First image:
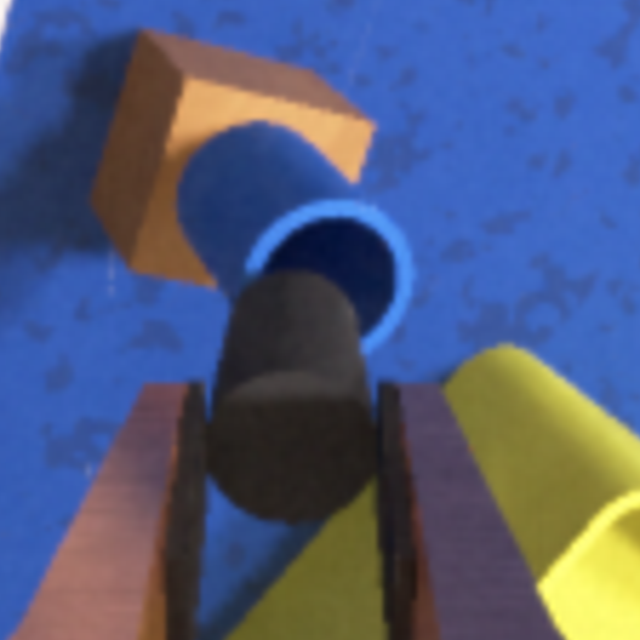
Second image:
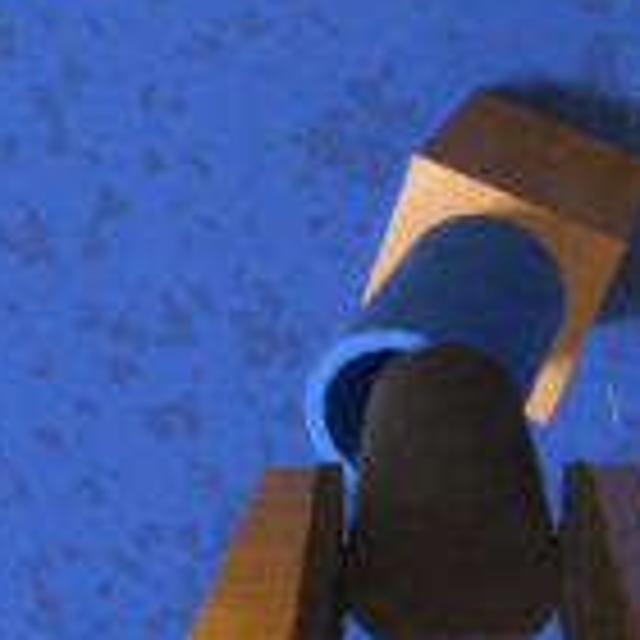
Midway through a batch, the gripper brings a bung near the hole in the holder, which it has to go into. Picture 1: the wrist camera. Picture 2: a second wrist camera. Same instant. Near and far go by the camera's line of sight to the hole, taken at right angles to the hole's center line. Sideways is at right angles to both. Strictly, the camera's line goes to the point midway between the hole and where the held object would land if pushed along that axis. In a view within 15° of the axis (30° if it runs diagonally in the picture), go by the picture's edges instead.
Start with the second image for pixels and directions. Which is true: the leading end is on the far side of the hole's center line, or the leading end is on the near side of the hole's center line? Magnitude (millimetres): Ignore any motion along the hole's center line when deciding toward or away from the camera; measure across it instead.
6.5 mm to the near side
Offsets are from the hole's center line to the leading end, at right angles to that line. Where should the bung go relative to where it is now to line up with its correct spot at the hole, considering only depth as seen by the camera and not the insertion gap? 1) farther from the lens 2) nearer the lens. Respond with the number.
1
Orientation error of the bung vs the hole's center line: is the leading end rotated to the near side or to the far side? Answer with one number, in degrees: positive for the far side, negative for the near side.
+8
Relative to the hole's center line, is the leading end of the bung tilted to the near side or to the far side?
far side
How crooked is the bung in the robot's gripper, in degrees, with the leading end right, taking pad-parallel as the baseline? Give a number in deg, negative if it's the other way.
0
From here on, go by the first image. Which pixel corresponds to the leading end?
(292, 329)
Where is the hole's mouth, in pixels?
(328, 286)
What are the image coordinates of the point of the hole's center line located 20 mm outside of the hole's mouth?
(379, 346)
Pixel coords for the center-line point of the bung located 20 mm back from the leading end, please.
(291, 400)
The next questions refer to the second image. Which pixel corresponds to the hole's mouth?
(402, 423)
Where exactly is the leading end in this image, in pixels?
(445, 409)
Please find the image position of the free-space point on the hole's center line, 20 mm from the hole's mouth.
(343, 517)
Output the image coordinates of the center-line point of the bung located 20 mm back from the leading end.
(450, 510)
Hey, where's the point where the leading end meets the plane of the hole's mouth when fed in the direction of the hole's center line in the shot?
(452, 398)
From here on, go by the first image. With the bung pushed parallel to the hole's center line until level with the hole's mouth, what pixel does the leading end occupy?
(285, 321)
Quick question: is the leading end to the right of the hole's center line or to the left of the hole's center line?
left
